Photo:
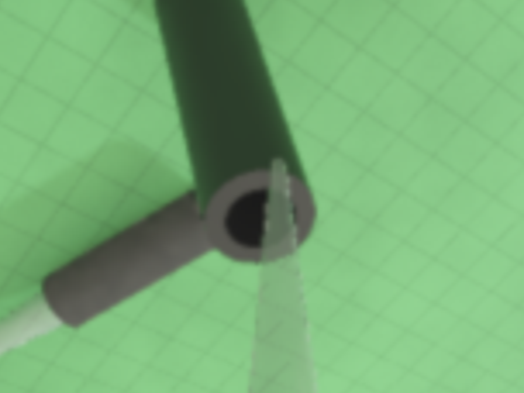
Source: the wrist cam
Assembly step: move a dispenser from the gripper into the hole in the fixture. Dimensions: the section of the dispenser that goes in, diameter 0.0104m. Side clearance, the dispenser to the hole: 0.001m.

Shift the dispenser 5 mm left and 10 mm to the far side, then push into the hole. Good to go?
Not yet. Swing the dispenser's back end 11 degrees right and 5 degrees to the near side, pivoting on its tip. Then make that move, and slide it straight in.

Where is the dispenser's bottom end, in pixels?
(278, 164)

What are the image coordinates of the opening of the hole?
(261, 219)

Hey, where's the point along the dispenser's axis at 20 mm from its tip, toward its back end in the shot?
(280, 255)

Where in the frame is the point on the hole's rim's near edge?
(251, 190)

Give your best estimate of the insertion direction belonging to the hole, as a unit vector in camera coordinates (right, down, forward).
[-0.20, -0.72, 0.66]

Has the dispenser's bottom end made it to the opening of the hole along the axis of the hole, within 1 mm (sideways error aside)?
yes

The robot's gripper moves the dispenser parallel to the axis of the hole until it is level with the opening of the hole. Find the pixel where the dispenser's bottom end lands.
(278, 162)

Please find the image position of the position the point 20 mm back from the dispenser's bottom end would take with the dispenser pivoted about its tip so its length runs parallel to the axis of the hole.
(303, 241)
